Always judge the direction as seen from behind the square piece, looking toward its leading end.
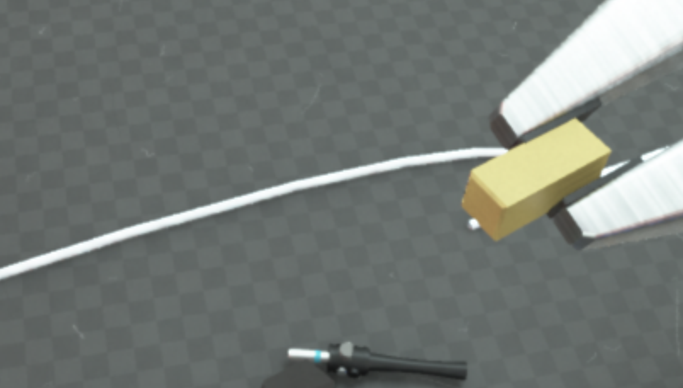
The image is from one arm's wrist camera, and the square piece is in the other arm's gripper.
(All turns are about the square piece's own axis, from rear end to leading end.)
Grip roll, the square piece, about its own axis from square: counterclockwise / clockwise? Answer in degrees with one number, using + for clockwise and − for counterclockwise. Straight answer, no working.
+18.8
